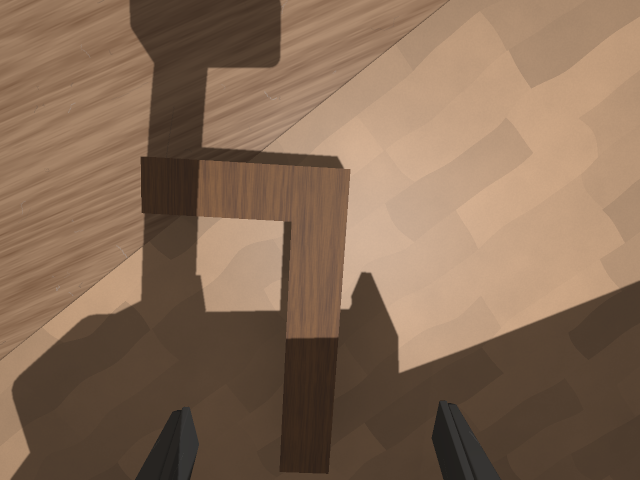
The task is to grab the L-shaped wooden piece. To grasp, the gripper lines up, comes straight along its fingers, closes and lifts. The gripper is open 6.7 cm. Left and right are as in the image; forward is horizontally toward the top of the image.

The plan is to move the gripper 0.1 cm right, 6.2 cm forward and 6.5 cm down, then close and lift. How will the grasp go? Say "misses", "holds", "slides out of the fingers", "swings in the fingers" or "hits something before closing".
hits something before closing

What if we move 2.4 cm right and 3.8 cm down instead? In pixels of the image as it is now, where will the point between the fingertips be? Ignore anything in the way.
[379, 358]

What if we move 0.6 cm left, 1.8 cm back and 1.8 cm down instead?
[295, 436]

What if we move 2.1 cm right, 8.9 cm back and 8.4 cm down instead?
[354, 476]

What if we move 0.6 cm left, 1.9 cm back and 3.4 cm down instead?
[299, 411]

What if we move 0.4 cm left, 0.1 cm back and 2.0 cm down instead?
[303, 388]

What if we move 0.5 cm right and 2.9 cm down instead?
[329, 371]
